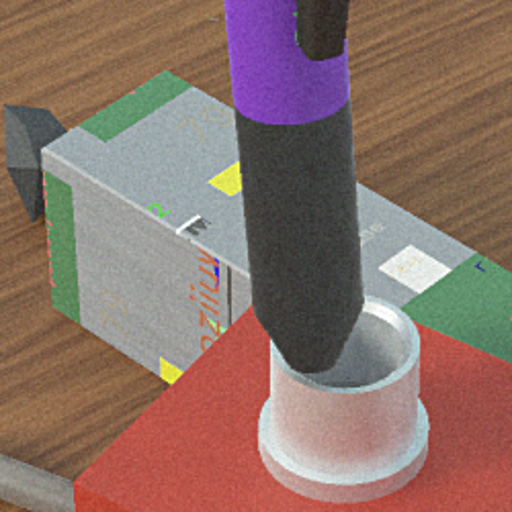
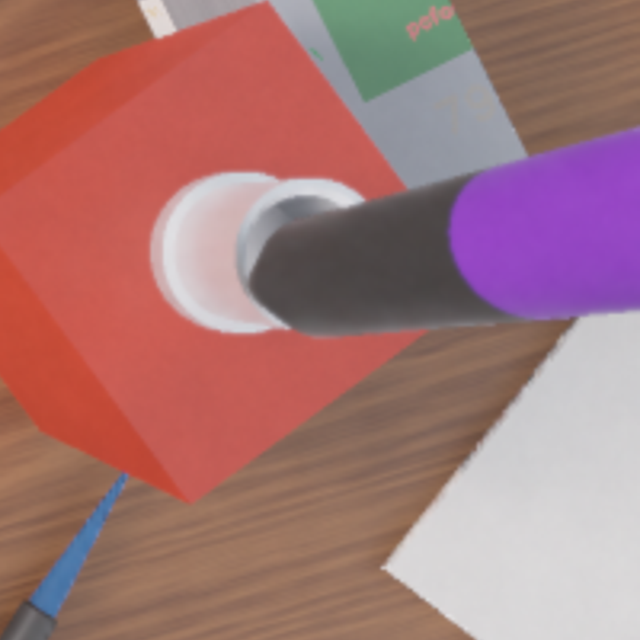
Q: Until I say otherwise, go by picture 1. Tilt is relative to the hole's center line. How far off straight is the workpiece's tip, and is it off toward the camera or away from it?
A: 8°, toward the camera
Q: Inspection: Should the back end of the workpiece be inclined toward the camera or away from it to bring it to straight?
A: The back end should be inclined 8° toward the camera.
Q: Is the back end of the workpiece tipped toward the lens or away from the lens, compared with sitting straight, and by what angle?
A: Away from the lens, 8°
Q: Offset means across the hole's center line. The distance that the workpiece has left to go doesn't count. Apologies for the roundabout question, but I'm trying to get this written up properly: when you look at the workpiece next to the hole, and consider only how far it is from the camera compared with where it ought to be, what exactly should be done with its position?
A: Move it farther from the camera
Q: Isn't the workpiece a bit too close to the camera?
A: Yes
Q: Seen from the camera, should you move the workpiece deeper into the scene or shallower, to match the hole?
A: Deeper
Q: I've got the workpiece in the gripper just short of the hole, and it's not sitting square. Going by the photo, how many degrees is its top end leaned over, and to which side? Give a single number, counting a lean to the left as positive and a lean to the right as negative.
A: 4°
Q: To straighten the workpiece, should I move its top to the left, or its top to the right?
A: Top to the right
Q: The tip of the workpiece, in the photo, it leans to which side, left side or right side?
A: right
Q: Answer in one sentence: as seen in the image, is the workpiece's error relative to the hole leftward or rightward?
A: Its error is leftward.
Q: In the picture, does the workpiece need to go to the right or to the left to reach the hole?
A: It needs to go to the right.
